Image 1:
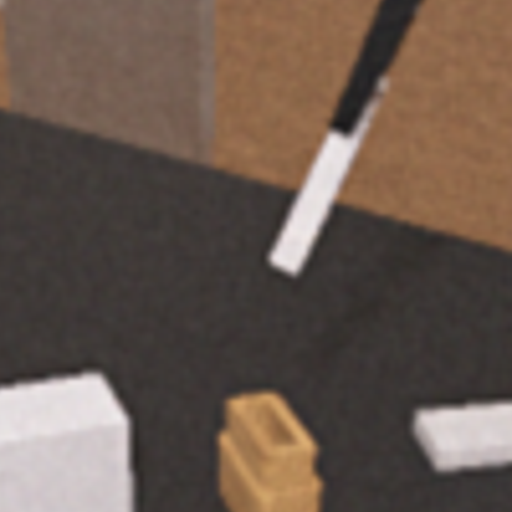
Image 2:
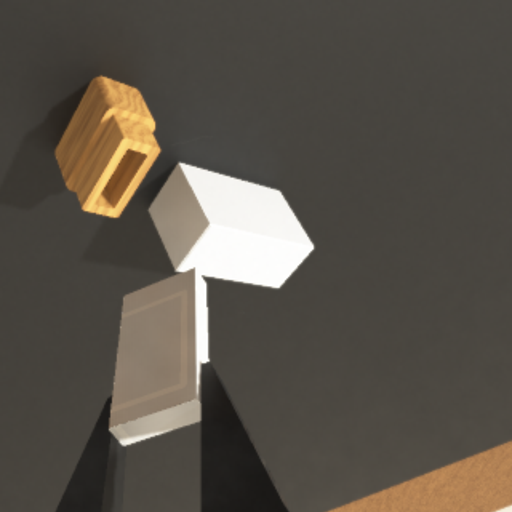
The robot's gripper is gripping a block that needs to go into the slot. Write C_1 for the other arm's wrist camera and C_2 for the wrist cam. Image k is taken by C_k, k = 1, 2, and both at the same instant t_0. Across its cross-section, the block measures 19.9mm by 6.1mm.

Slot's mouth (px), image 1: [270, 423]
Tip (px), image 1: [289, 256]
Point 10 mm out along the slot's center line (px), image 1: [271, 387]
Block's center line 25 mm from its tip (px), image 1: [337, 155]
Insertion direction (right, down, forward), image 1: [-0.10, 0.81, 0.57]
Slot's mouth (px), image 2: [120, 180]
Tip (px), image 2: [164, 290]
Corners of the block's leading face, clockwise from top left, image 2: [123, 296], [195, 266], [206, 285], [135, 312]
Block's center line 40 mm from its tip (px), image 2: [159, 412]
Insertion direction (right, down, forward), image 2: [-0.32, -0.78, 0.54]
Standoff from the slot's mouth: 44.1 mm
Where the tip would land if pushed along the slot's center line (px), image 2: [115, 174]
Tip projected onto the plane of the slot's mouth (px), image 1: [282, 424]

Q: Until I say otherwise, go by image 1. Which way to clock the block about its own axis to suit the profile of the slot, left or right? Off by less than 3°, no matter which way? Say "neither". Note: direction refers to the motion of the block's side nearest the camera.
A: Right

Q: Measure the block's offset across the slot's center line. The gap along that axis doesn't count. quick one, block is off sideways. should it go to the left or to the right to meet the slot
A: to the left

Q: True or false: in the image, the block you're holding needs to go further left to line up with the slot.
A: True

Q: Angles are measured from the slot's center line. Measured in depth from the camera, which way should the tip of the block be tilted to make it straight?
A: Away from the camera

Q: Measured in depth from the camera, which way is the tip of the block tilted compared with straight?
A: Toward the camera

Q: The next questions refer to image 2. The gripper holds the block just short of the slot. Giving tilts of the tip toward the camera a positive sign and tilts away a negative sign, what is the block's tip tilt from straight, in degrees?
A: -18°

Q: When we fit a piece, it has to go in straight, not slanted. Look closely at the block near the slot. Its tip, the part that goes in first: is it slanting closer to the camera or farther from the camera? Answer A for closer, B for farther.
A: B
